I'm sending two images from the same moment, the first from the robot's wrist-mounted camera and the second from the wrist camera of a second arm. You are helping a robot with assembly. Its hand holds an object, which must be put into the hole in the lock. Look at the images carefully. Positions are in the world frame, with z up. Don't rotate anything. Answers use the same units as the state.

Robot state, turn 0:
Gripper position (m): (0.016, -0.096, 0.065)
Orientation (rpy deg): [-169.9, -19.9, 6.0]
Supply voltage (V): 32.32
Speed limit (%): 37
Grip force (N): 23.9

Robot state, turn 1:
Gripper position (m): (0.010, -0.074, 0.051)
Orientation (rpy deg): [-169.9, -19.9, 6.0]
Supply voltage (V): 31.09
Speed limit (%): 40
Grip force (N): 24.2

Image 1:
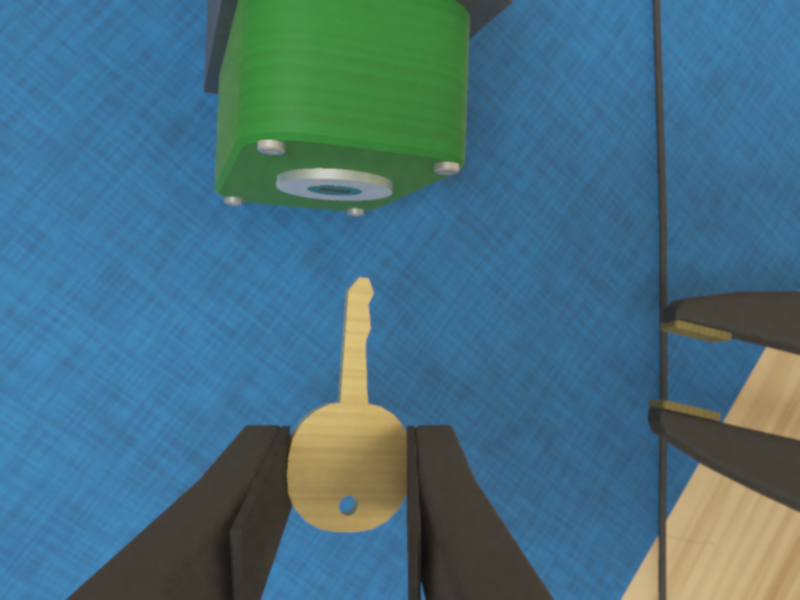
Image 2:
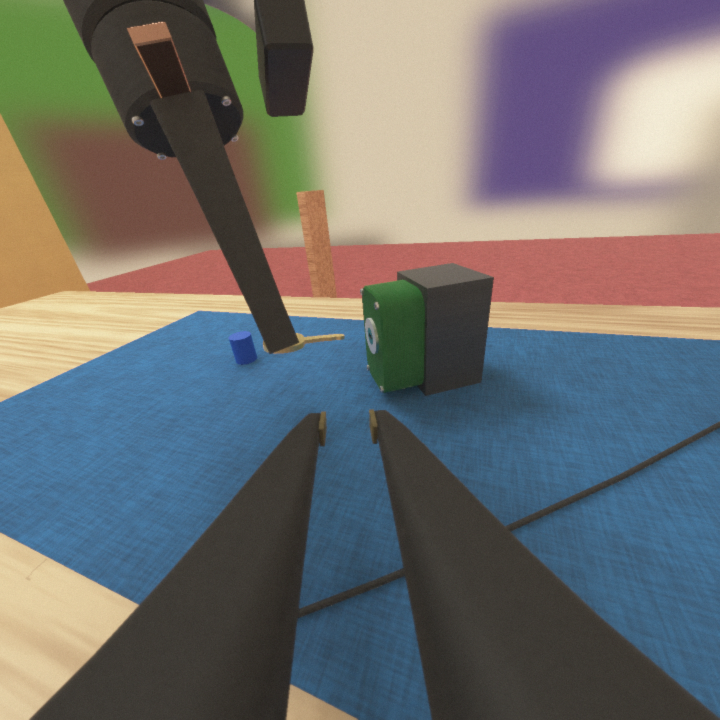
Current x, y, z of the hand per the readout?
(0.010, -0.074, 0.051)
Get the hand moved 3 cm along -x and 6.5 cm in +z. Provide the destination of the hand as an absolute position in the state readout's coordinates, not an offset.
(-0.020, -0.074, 0.116)
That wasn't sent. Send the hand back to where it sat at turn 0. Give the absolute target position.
(0.016, -0.096, 0.065)
